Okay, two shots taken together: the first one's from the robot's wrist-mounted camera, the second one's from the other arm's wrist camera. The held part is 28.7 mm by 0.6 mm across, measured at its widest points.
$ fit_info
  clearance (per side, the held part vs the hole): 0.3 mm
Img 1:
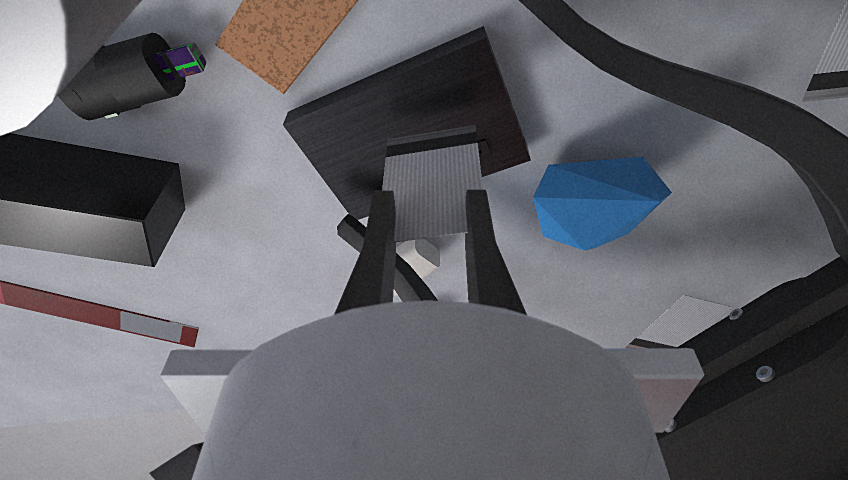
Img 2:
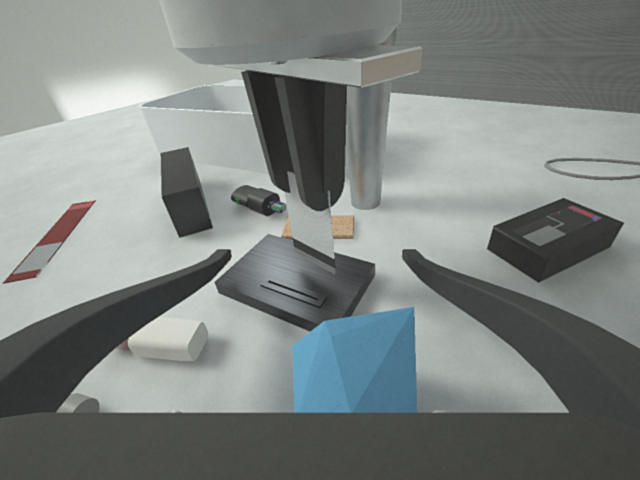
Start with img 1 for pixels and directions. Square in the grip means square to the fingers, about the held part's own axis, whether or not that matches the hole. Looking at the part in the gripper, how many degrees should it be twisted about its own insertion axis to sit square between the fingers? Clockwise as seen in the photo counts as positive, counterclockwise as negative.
9.9°
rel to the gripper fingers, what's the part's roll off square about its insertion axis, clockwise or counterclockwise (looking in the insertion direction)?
counterclockwise
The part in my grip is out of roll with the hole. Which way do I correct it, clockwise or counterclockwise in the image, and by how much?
Counterclockwise, by 13.3°.
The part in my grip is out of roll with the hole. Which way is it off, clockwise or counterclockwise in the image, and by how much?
Clockwise, by 13.3°.
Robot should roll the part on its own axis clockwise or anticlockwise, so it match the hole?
anticlockwise
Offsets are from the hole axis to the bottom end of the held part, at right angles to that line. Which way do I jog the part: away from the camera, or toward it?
away
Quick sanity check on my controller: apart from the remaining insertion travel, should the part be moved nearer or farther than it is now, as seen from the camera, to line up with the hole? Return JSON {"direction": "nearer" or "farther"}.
{"direction": "farther"}
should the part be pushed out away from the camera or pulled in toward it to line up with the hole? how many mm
pushed out away from the camera, 17.0 mm
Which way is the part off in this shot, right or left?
It's off to the left.
